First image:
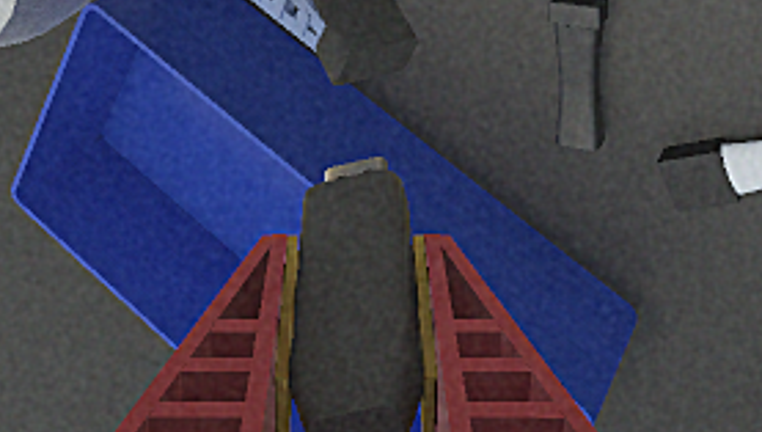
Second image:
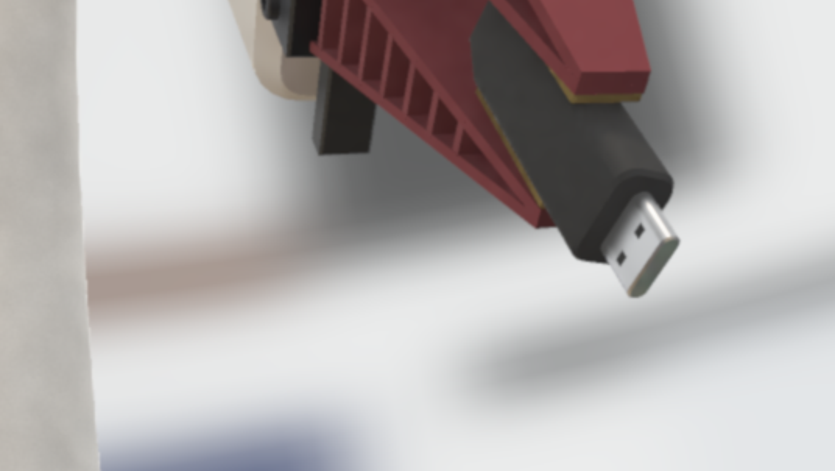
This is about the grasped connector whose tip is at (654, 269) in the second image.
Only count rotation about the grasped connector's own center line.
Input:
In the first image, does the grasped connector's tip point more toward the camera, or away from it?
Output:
away

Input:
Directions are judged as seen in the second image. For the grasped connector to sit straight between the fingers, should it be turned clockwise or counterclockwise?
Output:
counterclockwise

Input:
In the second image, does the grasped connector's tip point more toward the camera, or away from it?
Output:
toward
